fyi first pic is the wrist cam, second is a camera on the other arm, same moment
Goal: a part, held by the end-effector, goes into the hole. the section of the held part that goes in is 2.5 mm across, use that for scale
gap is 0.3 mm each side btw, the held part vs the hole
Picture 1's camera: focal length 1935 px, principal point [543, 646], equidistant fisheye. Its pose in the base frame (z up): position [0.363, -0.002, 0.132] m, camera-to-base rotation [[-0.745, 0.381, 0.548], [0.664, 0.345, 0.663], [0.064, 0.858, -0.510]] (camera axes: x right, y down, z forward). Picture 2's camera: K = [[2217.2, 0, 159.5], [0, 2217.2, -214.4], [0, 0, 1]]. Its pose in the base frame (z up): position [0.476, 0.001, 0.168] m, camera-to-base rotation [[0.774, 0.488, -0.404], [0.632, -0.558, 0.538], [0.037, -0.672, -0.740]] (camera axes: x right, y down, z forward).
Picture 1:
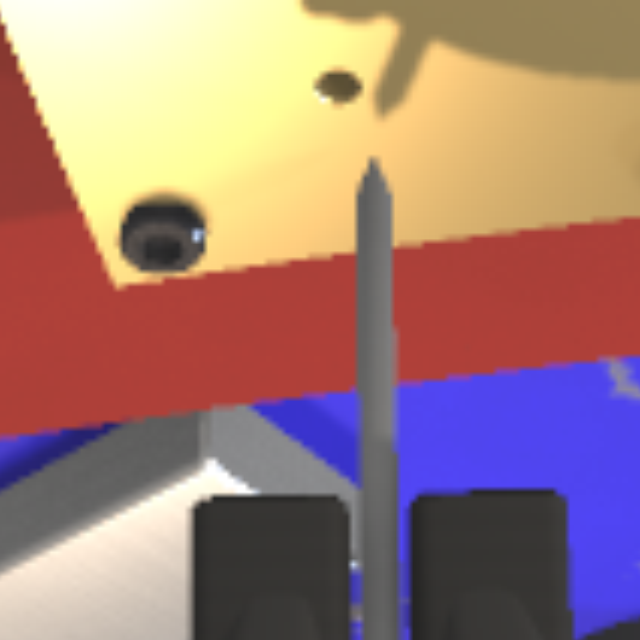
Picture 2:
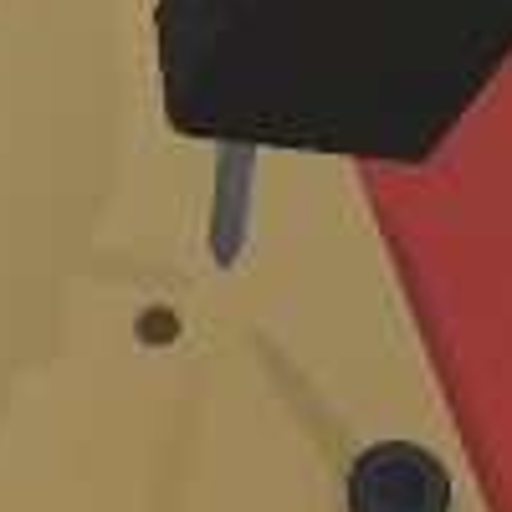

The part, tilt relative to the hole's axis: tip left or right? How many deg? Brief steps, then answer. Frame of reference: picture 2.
Tip at [223, 270]
10 mm back along its center line: [232, 193]
If it were straight, that would be at [232, 193]
The difference has a component of 0.0 px left
At about 15.08 px/mm, that's 0.0 / 15.08 = 0.0 mm
Its tail end leans asin(0.0 / 10) = 0° that way
Answer: 0°
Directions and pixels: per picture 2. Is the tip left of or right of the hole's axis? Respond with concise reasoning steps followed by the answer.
Tip at [223, 270], hole at [157, 325]
Gap along the axis ≈ 2.5 mm
Pushed straight in, it lands at [221, 288]
Its miss has a component of 59.8 px right
Scale that way ≈ 14.27 px/mm
Offset = 59.8 / 14.27 = 4.2 mm
Answer: Right
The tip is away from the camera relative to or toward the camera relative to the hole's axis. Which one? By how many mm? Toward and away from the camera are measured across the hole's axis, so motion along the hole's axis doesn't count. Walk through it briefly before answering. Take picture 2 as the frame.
Picture 2: tip at [223, 270], hole at [157, 325]
Picture 1: tip at [373, 158], hole at [337, 87]
Let g be the gap along the axis, d the offset away from picture 2's camera, and s the offset to the right in picture 2
s ≈ 4.2 mm
In picture 2 it looks 4.1 mm out along the axis: 0.48 g + 0.88 d - 0.02 s = 4.1
In picture 1 it looks 5.2 mm out along the axis: 0.68 g + 0.12 d + 0.73 s = 5.2
Solving: g = 2.5 mm, d = 3.4 mm
Answer: Away, 3.4 mm
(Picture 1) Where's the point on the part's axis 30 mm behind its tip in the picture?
[378, 493]
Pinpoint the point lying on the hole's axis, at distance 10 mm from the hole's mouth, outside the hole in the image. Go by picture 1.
[337, 185]
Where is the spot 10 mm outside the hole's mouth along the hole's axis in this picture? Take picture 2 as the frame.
[163, 251]
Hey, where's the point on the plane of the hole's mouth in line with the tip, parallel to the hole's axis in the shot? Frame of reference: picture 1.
[373, 134]
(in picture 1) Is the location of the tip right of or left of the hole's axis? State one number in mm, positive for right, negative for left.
2.5
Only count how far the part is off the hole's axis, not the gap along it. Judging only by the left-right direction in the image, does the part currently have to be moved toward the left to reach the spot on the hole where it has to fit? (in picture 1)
Yes
